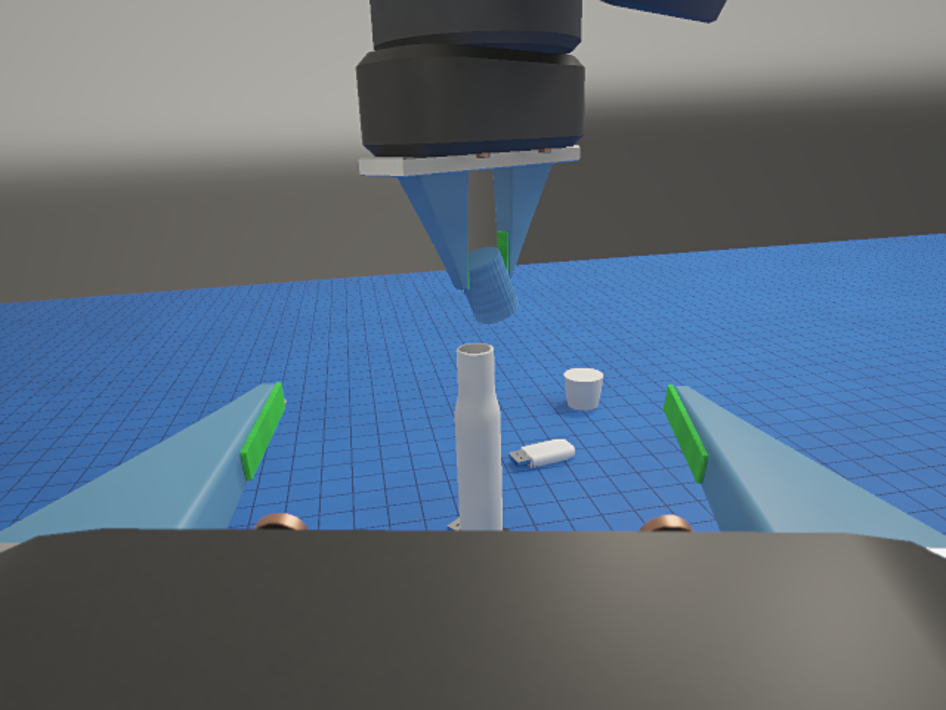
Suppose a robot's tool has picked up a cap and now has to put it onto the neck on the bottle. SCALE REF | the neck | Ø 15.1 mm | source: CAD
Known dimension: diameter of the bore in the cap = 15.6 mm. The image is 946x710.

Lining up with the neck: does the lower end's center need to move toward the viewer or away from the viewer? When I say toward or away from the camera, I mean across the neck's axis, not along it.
Toward
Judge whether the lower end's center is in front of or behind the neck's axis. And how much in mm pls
14 mm behind
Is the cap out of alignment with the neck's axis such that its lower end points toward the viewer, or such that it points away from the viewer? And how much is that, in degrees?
12° away
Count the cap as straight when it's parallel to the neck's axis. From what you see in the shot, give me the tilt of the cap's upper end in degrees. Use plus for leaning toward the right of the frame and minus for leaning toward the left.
-18°
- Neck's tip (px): [475, 348]
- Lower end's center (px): [497, 311]
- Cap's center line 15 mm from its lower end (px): [485, 280]
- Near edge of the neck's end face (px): [474, 354]
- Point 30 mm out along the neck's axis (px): [472, 275]
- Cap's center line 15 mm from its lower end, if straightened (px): [496, 275]
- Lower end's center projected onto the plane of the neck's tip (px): [497, 337]
